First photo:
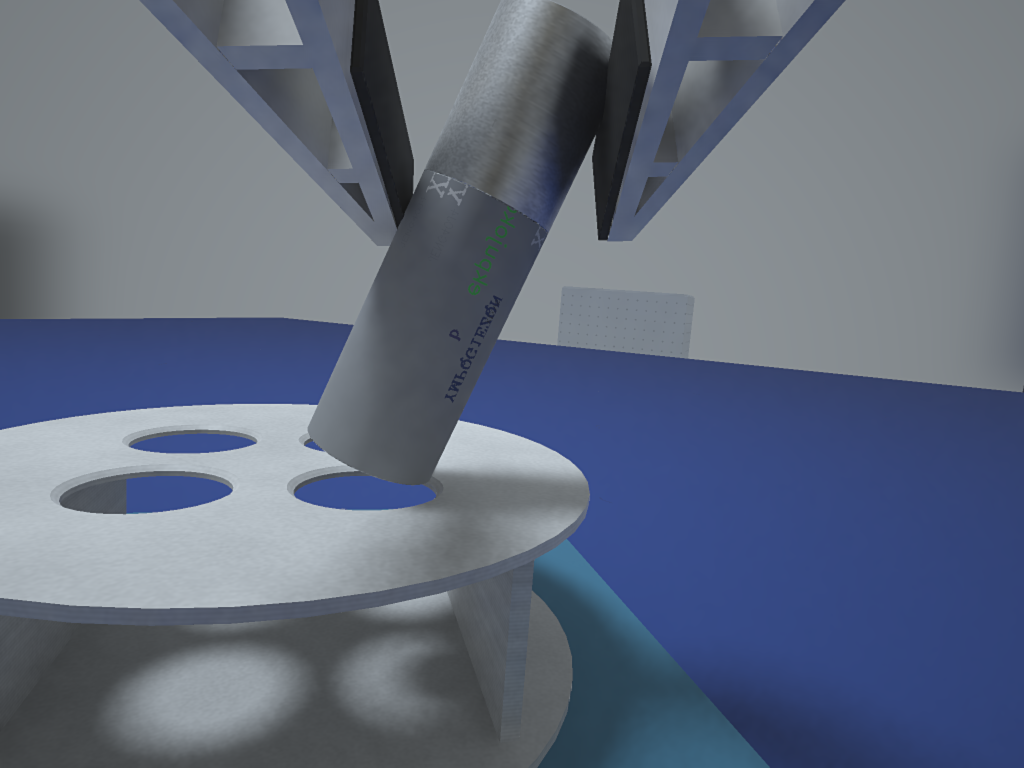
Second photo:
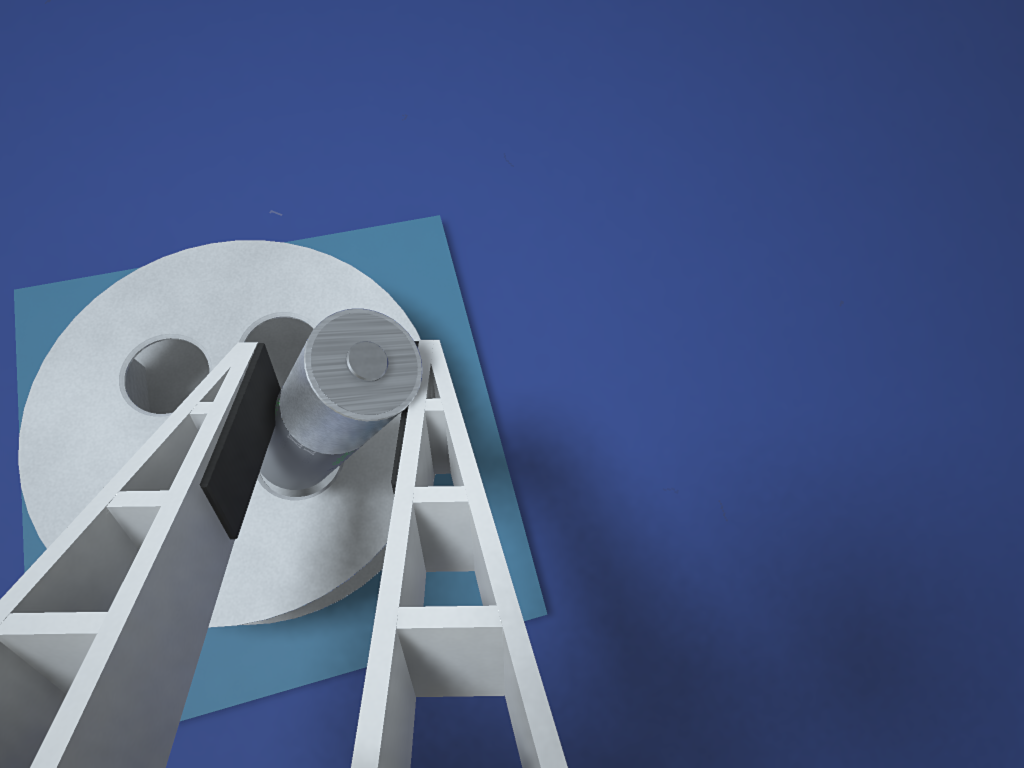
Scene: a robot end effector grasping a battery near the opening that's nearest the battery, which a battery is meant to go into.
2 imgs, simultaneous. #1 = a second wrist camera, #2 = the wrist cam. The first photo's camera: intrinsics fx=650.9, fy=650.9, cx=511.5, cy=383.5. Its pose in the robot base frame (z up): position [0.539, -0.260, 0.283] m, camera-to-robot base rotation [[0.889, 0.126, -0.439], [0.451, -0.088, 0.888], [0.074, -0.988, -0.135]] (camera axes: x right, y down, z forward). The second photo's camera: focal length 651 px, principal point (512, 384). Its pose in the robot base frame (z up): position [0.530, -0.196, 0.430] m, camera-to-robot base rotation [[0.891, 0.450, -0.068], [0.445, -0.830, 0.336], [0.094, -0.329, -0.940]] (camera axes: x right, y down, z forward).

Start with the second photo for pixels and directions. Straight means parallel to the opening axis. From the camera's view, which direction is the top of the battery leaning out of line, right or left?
Right

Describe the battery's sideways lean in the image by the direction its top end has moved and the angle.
Right, 21.6°
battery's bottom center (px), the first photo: (369, 453)
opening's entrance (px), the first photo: (367, 485)
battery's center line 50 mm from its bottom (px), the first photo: (505, 163)
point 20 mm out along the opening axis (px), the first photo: (372, 362)
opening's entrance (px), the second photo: (299, 455)
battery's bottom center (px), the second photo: (295, 450)
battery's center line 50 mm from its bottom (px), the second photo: (339, 395)
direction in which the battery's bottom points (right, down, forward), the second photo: [-0.45, 0.31, 0.84]
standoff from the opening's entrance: 5 mm
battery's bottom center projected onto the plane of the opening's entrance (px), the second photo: (299, 455)
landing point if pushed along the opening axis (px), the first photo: (368, 485)
